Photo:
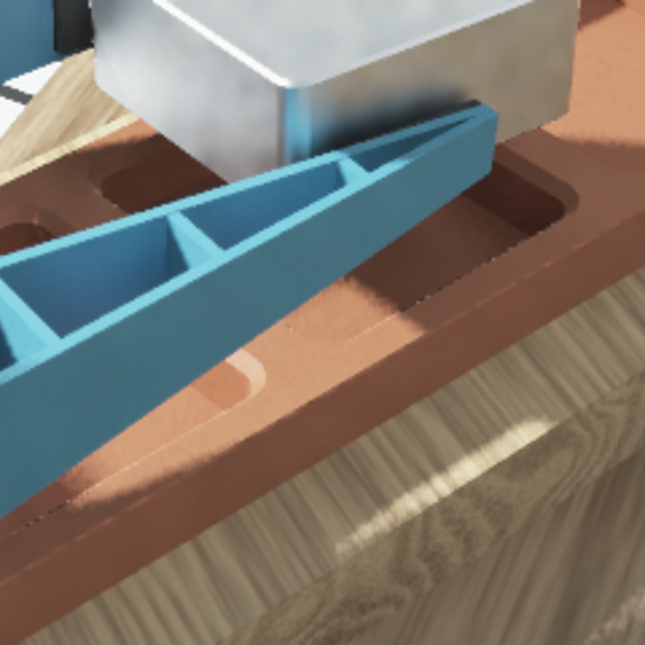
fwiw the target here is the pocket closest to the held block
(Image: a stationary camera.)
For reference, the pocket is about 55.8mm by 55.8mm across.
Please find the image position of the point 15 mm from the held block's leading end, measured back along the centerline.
(329, 7)
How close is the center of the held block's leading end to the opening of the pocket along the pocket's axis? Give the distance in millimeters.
15 mm
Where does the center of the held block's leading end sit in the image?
(328, 97)
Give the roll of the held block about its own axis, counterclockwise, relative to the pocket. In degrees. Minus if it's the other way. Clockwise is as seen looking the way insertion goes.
-7.1
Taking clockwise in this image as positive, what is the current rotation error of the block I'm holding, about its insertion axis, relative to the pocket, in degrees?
+7.1°
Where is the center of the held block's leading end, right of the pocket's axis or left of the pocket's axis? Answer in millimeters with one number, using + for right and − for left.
-2
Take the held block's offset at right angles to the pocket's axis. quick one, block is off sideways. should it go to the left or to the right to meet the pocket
to the right
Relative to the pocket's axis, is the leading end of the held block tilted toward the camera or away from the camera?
toward
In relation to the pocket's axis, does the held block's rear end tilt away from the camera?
yes
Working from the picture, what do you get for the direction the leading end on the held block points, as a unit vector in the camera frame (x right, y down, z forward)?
[0.04, 0.72, 0.69]
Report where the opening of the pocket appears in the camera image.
(332, 187)
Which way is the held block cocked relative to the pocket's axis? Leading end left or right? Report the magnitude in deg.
right, 3.1 deg
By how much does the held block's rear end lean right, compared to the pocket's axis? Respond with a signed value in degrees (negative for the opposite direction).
-3.1
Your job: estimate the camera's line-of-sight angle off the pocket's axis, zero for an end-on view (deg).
55.4 deg
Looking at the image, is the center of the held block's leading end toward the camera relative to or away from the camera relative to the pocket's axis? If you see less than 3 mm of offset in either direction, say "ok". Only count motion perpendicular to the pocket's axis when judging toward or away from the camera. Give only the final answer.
ok
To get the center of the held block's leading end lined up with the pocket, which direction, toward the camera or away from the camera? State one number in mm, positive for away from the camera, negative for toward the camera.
-2
